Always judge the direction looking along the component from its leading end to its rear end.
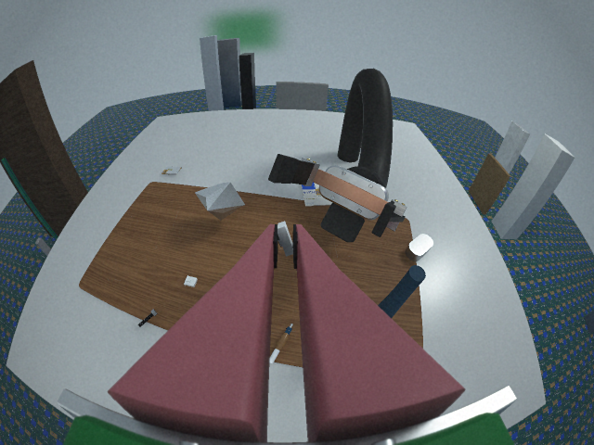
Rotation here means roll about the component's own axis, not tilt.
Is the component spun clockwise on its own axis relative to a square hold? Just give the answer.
Yes

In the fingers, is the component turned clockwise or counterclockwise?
Clockwise
